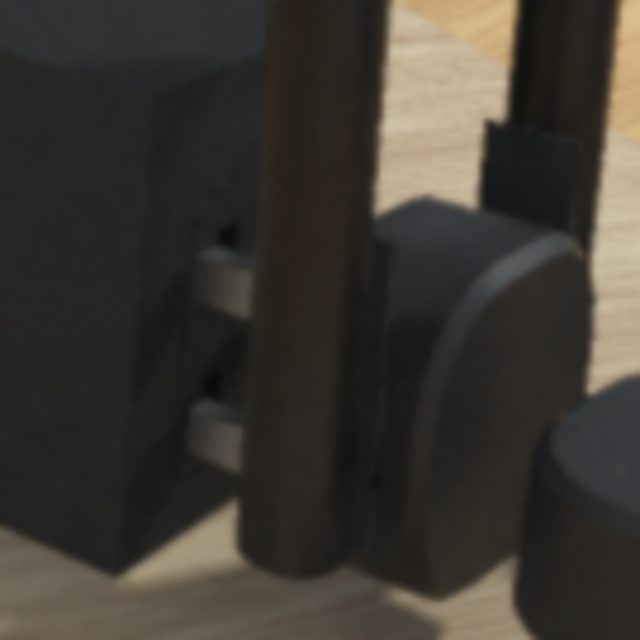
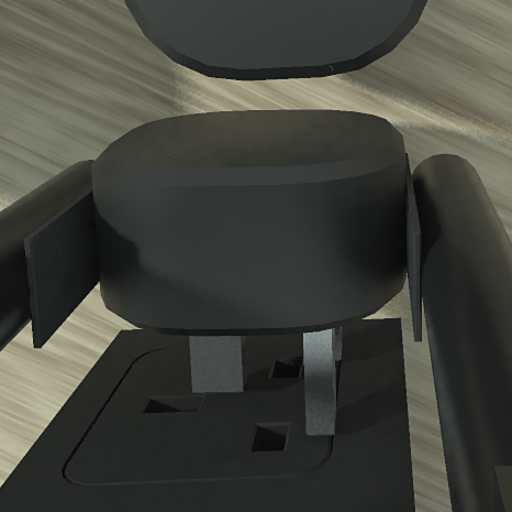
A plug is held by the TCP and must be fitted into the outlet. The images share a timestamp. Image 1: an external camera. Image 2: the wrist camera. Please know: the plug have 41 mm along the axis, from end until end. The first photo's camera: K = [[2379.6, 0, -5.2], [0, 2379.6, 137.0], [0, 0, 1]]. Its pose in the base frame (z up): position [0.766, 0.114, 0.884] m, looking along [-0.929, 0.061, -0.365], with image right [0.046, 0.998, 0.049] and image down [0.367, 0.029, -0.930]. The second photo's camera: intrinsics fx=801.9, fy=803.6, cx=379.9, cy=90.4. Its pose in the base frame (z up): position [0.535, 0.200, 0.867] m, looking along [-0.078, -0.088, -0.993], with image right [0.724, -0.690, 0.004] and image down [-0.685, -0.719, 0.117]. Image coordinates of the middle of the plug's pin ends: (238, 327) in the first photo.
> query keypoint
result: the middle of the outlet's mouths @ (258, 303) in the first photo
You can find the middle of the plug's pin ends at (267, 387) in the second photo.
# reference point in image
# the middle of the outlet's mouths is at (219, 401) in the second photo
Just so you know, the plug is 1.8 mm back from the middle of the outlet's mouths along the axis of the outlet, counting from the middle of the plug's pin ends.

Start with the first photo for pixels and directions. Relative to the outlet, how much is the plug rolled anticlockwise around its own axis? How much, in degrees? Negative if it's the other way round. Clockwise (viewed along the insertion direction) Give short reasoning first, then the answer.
Across its leading end, its midline runs from (233, 421) to (244, 230)
Matched to the outlet, that would run from (233, 421) to (244, 230)
So it's rolled about 0°
So: 0
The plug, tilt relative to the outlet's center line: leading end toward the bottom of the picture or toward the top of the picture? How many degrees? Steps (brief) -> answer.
Leading end at (238, 327)
30 mm back along its center line: (434, 394)
If it were straight, that would be at (436, 399)
The difference has a component of 4.5 px toward the top of the picture
At about 7.86 px/mm, that's 4.5 / 7.86 = 0.6 mm
Its back end leans asin(0.6 / 30) = 1° that way, so its leading end points toward the bottom of the picture
So: Down, 1°
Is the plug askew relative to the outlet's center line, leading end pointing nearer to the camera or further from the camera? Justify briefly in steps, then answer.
If it were straight, the plug would be seen about 63° from end-on
It's seen about 60° from end-on
Its back end leans 63 - 60 = 3° nearer to the camera, so its leading end points further from the camera
So: Further
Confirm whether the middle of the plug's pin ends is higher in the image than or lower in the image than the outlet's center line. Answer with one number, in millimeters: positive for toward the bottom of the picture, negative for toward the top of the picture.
+4.0
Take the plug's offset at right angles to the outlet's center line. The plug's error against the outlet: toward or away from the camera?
Toward
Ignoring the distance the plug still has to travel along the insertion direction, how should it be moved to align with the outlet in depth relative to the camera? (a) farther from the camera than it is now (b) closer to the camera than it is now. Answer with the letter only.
a
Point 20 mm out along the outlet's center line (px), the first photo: (385, 348)
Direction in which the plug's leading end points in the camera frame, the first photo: [-0.77, -0.24, 0.60]
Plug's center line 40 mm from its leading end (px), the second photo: (257, 142)
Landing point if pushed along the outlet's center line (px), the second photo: (267, 398)
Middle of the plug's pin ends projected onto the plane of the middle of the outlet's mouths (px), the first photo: (227, 323)
